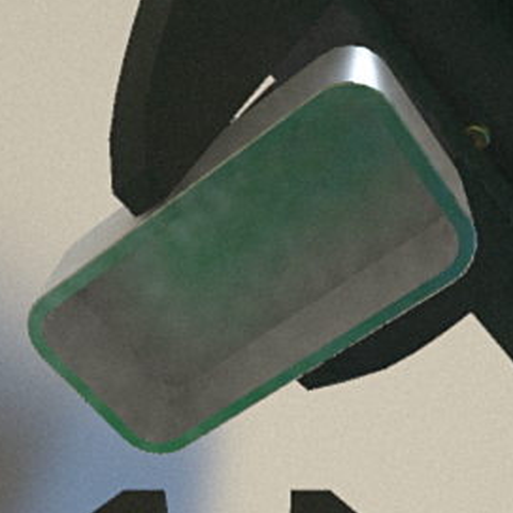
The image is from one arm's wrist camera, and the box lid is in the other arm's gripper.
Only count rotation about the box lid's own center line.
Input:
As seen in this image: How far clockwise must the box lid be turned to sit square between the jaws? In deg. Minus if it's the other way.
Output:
-4
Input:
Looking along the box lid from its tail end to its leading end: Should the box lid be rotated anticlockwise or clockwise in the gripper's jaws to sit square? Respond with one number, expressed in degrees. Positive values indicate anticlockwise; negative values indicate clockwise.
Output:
-4
